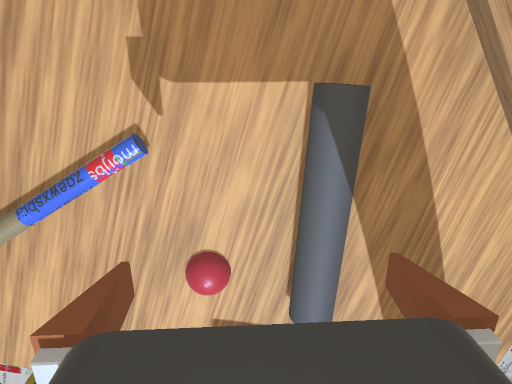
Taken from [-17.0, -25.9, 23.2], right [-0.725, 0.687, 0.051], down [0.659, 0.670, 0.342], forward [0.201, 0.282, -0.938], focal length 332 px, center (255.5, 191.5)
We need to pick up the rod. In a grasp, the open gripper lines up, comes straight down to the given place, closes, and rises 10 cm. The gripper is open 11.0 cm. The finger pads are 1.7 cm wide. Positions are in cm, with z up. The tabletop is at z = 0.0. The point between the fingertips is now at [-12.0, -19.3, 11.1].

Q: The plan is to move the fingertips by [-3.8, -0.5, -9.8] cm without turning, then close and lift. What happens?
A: It's held firmly, and lifts cleanly.

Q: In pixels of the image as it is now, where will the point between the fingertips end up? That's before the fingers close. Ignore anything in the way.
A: [287, 153]

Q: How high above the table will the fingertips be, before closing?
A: 1.3 cm

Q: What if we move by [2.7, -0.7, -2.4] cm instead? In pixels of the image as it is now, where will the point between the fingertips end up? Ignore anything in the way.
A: [210, 271]

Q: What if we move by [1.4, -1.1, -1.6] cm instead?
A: [221, 257]
